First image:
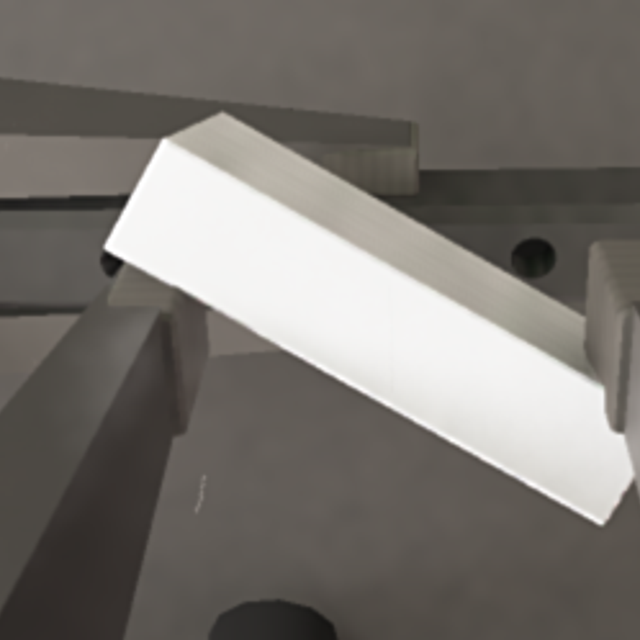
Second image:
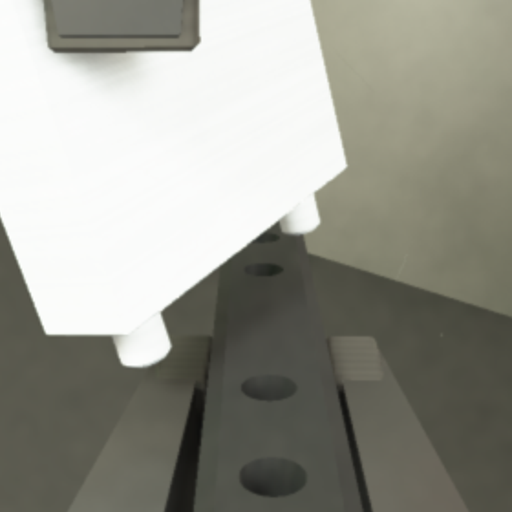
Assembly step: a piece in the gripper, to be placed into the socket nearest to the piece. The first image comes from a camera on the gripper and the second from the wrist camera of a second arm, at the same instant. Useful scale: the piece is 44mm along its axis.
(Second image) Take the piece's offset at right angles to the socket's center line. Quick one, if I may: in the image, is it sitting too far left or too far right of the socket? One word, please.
left
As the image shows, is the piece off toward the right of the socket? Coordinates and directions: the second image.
No
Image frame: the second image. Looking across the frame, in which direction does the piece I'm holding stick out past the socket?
To the left.
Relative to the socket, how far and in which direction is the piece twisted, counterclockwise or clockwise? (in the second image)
It's twisted 30.6° clockwise.
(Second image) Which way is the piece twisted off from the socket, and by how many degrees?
Clockwise, 30.6°
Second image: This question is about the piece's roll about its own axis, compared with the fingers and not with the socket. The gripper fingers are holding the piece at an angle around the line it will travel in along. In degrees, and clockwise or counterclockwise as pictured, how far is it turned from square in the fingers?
30.6 degrees, clockwise
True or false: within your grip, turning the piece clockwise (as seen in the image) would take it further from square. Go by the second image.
True
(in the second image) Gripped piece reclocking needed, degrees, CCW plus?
+30.6°
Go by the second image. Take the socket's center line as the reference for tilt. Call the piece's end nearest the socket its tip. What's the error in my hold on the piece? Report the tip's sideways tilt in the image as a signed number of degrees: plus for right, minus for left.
14.5°
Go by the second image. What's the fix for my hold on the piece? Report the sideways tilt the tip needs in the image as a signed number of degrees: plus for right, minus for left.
-14.5°
